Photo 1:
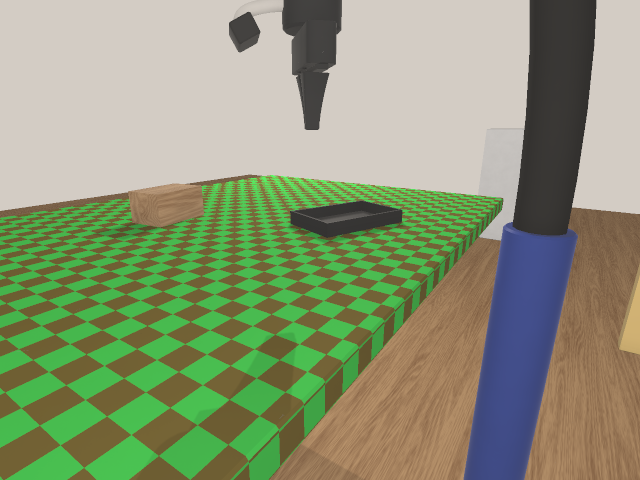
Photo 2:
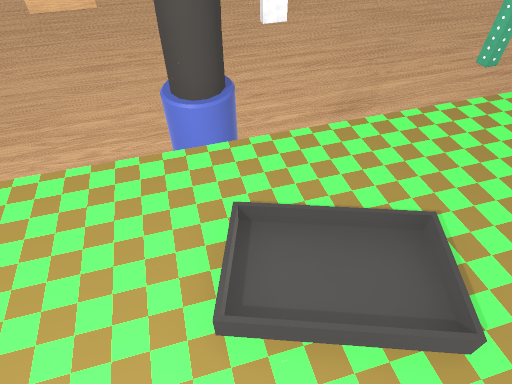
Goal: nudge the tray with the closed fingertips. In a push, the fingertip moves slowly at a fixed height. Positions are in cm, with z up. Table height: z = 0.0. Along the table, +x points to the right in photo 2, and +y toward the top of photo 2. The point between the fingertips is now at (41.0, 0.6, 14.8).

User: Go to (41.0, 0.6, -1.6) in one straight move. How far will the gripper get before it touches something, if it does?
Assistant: About 15.0 cm
